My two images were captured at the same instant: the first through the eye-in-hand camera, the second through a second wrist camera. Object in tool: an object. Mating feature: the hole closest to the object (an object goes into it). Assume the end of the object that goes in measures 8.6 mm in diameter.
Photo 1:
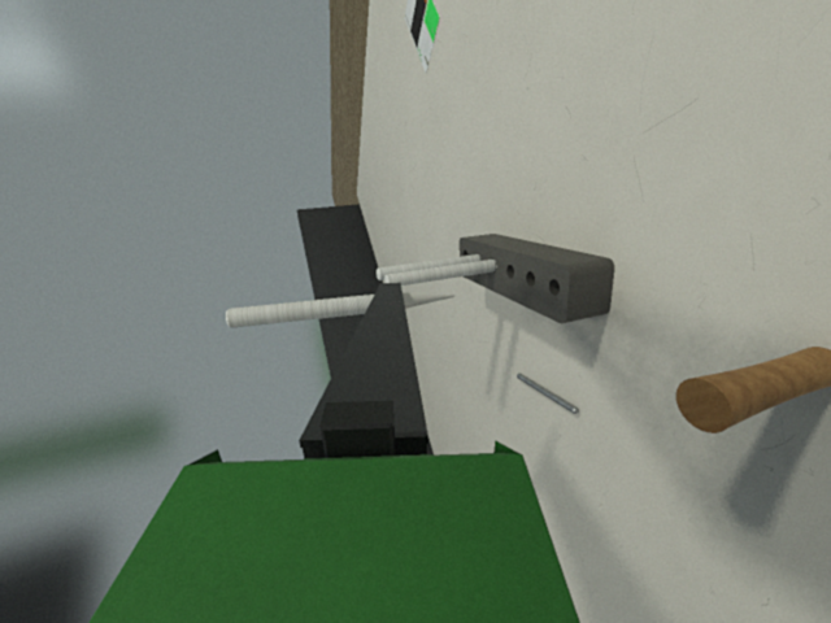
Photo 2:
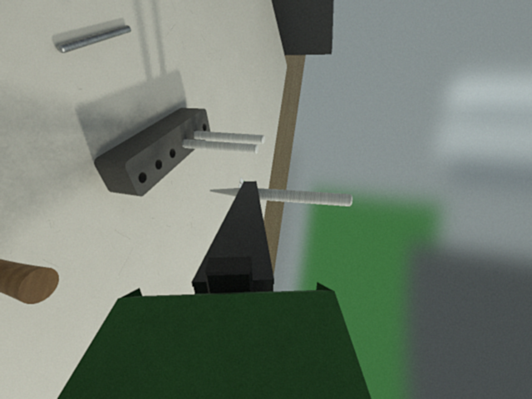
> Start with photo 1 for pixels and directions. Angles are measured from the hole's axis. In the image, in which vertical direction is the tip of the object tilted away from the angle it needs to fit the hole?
Down
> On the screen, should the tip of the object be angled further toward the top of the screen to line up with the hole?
Yes
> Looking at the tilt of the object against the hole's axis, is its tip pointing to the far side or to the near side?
near side
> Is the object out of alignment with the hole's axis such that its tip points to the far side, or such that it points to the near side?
near side
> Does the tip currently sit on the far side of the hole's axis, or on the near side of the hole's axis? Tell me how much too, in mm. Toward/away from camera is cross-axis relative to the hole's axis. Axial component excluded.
1.3 mm to the near side
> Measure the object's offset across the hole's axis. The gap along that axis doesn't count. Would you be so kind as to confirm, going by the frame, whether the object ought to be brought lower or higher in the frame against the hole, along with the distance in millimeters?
Lower, 4.8 mm
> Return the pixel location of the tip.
[454, 295]
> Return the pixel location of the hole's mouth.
[554, 287]
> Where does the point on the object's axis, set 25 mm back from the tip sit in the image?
[405, 300]
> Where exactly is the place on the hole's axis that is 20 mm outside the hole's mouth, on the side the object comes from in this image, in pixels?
[523, 292]
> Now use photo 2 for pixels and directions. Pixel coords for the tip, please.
[210, 190]
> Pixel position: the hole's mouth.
[142, 177]
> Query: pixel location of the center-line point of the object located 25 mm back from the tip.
[241, 192]
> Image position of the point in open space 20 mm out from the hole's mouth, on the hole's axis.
[163, 180]
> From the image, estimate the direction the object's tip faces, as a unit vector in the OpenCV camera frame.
[-0.99, -0.07, 0.14]
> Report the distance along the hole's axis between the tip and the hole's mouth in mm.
60.3 mm
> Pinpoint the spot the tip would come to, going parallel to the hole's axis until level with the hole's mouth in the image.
[145, 182]
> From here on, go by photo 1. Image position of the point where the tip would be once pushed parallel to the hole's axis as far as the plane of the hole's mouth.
[554, 278]
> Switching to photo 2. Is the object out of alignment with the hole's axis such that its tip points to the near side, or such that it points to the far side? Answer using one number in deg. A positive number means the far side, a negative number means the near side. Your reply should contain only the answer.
-6.4
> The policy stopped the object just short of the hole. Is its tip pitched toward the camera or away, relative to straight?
Its tip is pitched toward the camera.
